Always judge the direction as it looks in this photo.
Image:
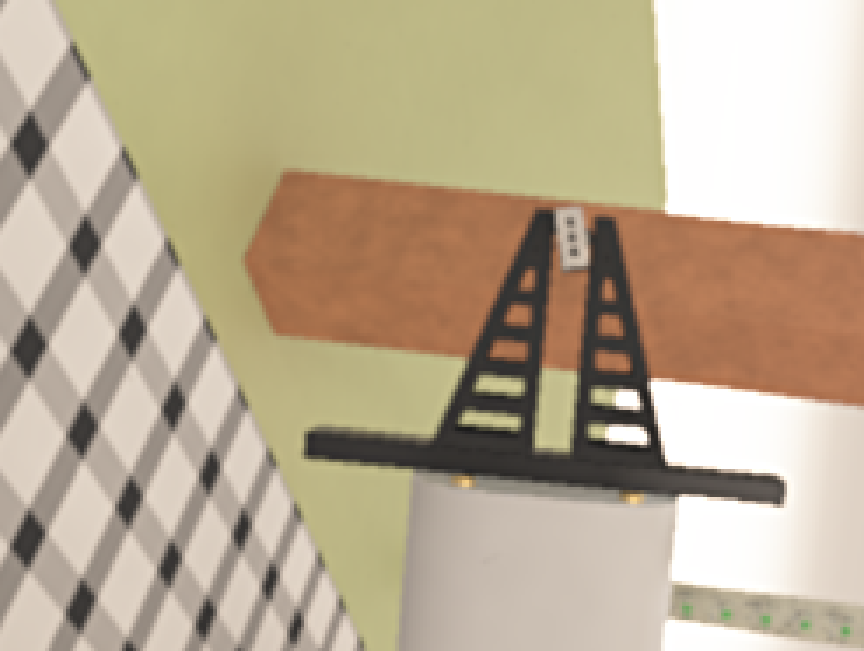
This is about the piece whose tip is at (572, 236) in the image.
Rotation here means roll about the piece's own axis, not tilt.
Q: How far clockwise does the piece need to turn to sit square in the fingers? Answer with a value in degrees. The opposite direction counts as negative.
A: 13

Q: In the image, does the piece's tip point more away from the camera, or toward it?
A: Toward

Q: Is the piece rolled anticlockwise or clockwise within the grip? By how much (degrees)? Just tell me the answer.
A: Anticlockwise, 13 degrees
